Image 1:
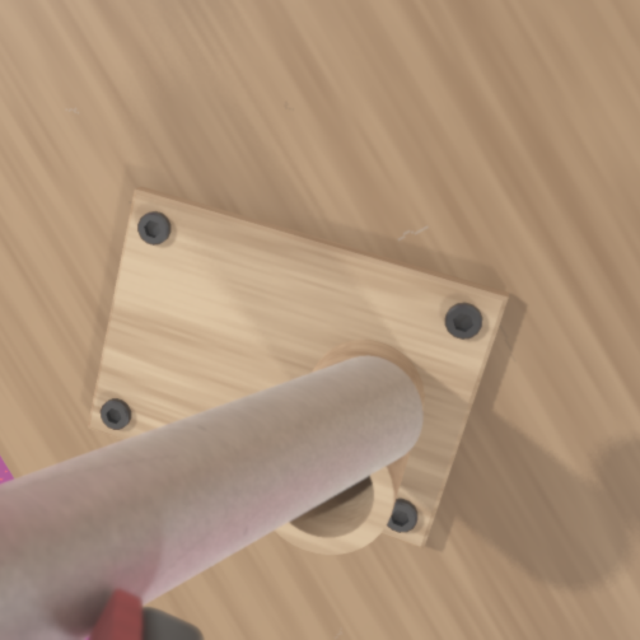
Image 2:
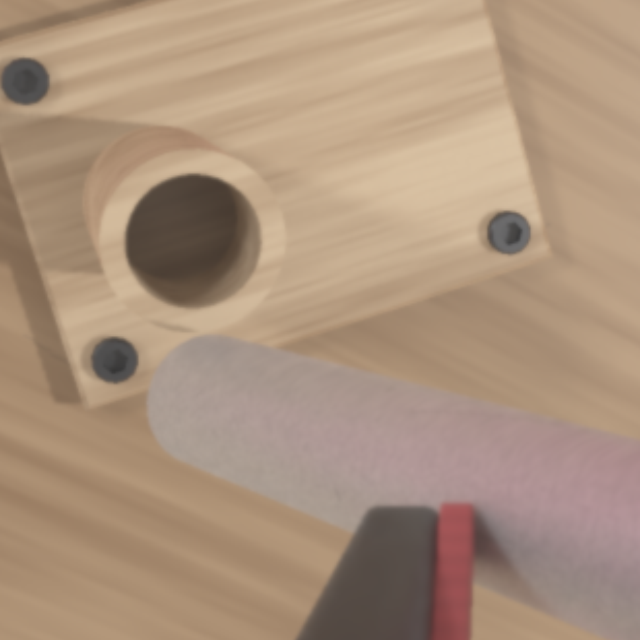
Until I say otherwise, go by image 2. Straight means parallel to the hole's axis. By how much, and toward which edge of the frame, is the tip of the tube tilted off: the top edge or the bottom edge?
3.0° toward the bottom edge
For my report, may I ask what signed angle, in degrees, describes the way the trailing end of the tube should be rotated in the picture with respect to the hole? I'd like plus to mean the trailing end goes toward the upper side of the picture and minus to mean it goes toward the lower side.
-3.0°
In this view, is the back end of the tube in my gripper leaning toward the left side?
No
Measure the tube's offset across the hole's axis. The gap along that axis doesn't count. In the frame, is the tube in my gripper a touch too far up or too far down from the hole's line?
down
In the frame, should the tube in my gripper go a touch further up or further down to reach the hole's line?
up
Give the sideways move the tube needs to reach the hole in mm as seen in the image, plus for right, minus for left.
-0.7 mm
